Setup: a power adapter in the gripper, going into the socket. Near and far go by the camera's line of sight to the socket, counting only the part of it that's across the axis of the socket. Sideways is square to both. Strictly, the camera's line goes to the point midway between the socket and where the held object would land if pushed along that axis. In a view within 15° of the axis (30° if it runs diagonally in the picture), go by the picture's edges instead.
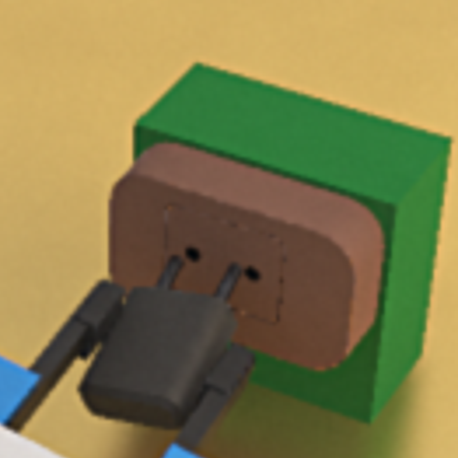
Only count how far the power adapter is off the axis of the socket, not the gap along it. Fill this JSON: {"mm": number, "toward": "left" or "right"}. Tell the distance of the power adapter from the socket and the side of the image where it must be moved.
{"mm": 3.4, "toward": "right"}
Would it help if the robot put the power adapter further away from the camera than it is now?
No
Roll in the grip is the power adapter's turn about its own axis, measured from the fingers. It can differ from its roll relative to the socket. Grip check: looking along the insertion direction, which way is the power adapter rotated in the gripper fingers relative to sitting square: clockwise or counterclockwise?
Counterclockwise
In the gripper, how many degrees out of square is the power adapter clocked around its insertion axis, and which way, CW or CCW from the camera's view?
26° CCW
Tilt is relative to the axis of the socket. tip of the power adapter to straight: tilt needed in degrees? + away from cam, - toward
+13°
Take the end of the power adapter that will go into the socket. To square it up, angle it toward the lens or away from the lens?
Away from the lens
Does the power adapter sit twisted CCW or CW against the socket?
It sits twisted 13° CCW.
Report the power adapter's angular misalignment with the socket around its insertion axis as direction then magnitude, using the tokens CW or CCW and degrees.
CCW 13
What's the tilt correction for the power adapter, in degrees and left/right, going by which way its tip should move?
12° right
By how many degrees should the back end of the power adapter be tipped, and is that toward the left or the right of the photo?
12°, toward the left.
